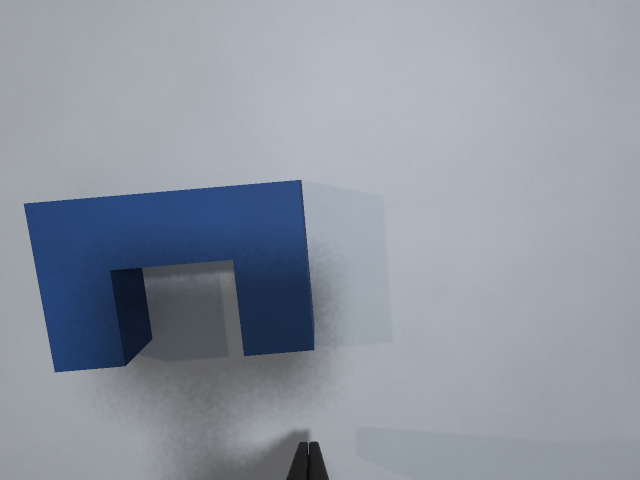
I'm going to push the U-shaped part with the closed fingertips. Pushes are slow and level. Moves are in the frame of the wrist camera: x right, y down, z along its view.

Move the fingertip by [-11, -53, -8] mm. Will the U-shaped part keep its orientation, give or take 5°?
No.
